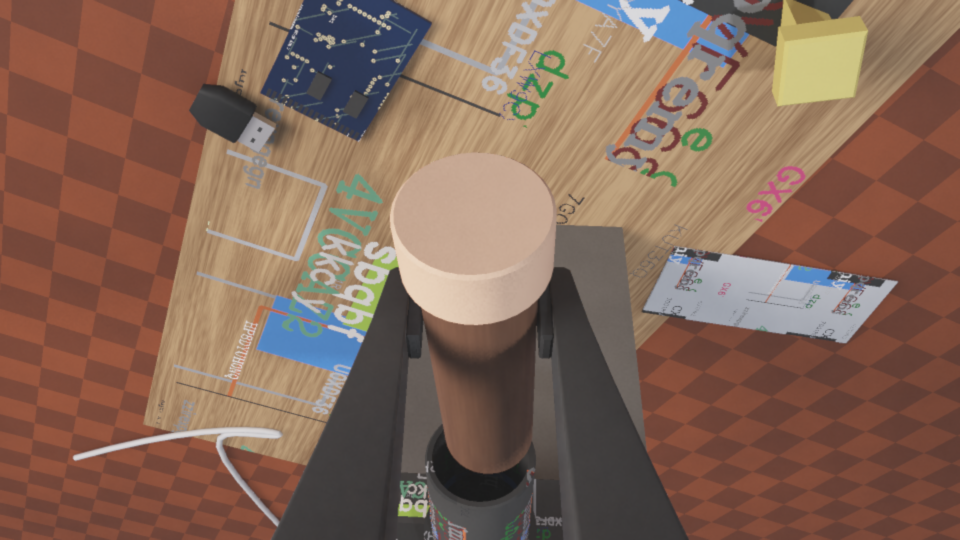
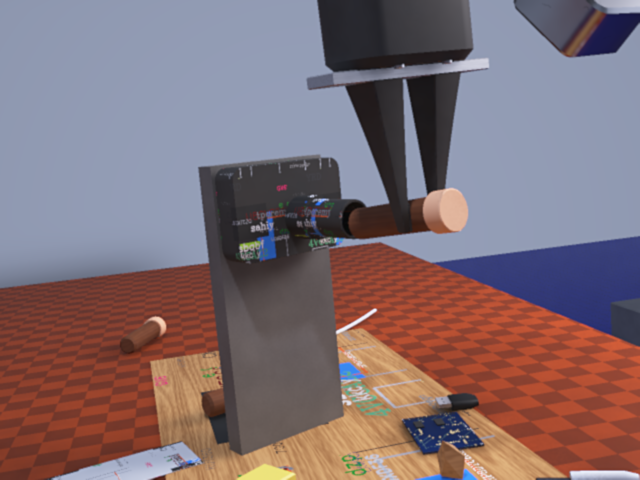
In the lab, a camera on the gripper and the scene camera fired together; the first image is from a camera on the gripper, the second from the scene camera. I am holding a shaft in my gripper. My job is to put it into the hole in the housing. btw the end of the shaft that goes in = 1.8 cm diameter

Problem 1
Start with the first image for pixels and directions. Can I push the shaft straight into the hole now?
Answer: No. Tilt the shaft's tail end 2 degrees right and 7 degrees away from the camera, pivoting on its tip. Move the shaft 1.7 mm left and 2.5 mm toward the camera. Then guide it straight in.
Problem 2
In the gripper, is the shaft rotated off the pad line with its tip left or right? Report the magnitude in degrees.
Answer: right, 2 degrees
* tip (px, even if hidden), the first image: (489, 435)
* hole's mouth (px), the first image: (480, 456)
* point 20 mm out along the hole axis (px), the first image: (480, 403)
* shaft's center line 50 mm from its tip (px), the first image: (479, 302)
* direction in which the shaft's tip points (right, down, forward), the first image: [0.04, 0.59, 0.81]
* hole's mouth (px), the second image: (355, 219)
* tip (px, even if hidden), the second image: (358, 224)
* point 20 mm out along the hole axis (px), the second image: (378, 220)
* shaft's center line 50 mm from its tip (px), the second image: (422, 214)
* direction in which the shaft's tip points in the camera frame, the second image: [-0.63, 0.08, 0.77]
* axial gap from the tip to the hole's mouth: 4.2 mm
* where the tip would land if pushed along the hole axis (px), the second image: (353, 224)
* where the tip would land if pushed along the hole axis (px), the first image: (488, 445)
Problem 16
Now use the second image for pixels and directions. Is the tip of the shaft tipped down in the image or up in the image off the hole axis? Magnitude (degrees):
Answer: down, 8 degrees
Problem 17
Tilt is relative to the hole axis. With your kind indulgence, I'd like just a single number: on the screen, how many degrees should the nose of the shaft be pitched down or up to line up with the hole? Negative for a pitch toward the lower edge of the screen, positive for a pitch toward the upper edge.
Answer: +8°
